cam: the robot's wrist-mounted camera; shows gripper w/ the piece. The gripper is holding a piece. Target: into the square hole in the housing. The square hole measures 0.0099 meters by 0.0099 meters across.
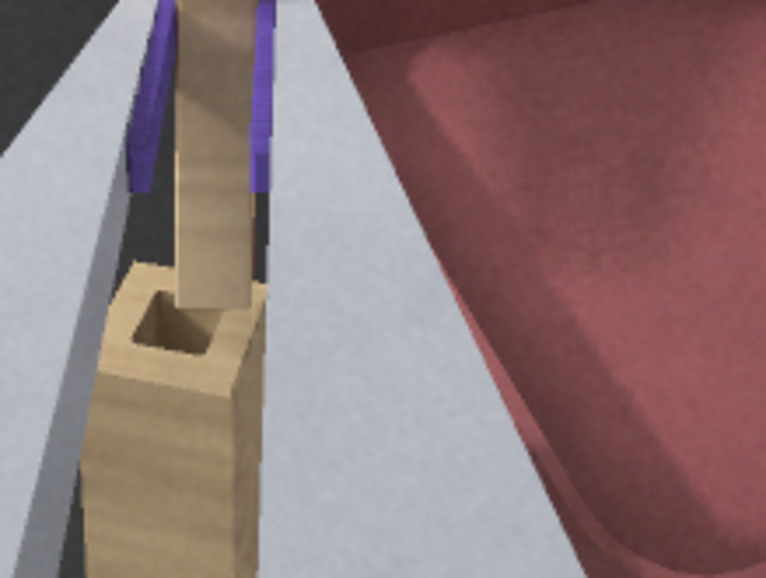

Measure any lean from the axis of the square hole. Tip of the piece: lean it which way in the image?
Right
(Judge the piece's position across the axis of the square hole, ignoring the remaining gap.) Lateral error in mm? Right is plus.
4 mm
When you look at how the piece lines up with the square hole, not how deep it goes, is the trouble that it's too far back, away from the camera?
No
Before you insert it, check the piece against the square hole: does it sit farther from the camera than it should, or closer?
Closer
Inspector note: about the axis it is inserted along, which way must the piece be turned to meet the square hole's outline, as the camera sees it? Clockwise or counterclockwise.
clockwise
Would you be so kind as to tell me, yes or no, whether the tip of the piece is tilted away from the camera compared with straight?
No
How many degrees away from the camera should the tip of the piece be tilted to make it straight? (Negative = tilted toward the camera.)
5.0°
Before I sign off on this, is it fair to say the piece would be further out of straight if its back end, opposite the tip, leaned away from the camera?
Yes
